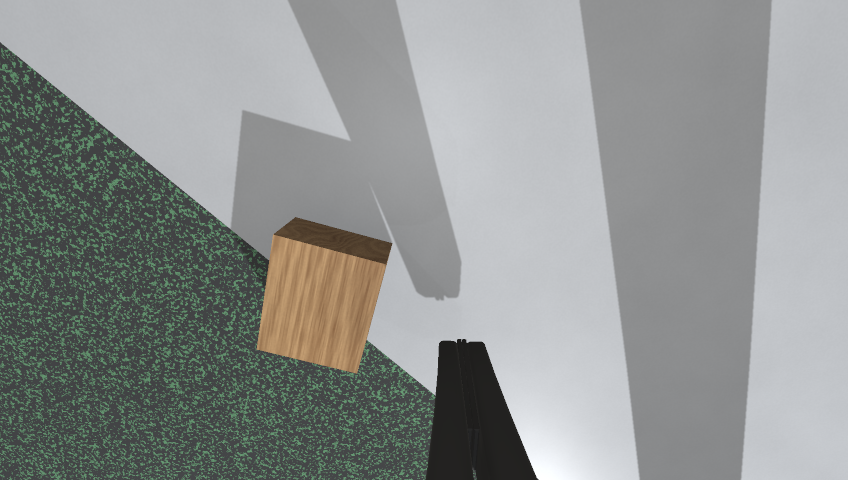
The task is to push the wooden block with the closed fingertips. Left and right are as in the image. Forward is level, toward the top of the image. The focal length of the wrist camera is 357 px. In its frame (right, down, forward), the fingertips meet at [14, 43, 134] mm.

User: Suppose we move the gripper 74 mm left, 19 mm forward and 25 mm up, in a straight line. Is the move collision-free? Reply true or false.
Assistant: true
